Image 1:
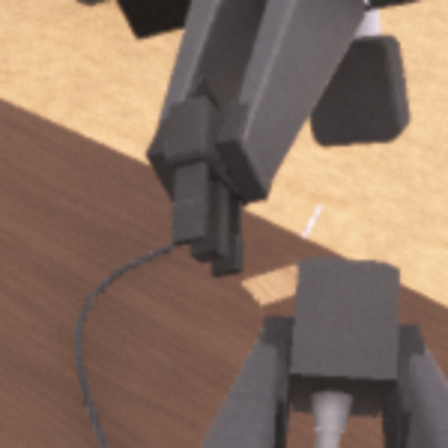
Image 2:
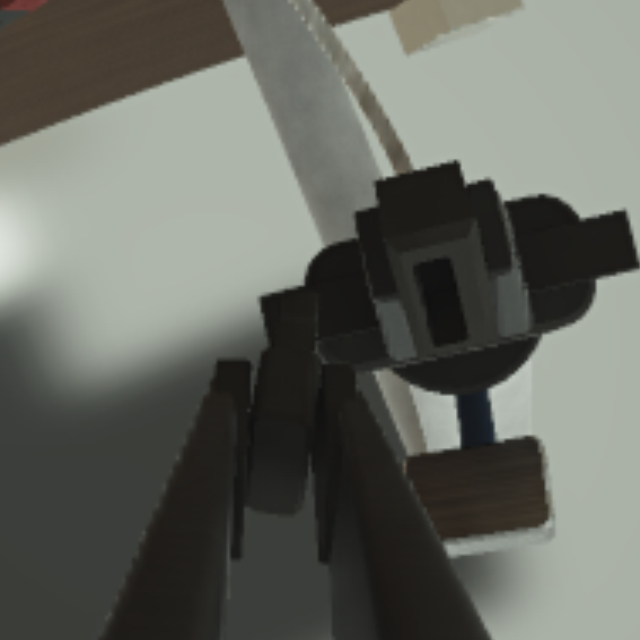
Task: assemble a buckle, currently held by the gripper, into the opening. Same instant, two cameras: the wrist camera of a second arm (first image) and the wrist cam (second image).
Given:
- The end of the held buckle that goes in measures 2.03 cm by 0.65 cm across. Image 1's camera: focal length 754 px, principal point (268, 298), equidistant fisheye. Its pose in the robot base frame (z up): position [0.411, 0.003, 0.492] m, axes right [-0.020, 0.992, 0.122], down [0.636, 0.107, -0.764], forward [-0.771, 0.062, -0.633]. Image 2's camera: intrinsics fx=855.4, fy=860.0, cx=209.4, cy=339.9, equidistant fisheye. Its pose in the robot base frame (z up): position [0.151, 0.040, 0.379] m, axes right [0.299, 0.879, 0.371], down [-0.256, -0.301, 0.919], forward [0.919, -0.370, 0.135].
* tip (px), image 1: (208, 258)
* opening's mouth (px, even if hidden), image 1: (338, 284)
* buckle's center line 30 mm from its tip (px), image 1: (211, 132)
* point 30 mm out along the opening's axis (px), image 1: (344, 143)
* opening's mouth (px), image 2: (441, 304)
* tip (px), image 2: (297, 330)
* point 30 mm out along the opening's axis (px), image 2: (465, 431)
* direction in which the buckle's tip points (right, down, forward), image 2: [0.17, -0.68, 0.71]
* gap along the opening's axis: 6.9 mm
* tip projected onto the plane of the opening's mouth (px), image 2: (297, 304)
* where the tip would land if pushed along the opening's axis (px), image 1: (204, 291)

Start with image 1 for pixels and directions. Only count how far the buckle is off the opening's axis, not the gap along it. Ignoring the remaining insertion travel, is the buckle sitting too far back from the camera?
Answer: Yes.

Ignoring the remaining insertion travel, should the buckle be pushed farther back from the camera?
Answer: No.

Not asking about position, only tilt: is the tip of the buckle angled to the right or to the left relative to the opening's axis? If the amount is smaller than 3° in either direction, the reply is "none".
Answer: right

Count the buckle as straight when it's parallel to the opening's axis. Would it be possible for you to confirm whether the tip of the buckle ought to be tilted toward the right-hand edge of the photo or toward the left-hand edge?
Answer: It ought to be tilted toward the left-hand edge.

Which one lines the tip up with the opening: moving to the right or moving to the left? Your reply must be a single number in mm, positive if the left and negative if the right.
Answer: -24.6

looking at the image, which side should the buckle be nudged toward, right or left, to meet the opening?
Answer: right

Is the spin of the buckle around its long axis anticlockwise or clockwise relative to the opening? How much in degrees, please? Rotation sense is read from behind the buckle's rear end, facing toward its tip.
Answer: clockwise, 21°

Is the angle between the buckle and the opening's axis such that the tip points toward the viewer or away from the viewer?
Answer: toward

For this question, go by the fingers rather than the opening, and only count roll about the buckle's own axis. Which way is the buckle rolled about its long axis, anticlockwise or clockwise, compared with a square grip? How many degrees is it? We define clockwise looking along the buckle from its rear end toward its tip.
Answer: 0°

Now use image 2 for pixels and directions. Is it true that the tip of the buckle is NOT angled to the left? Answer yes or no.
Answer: yes
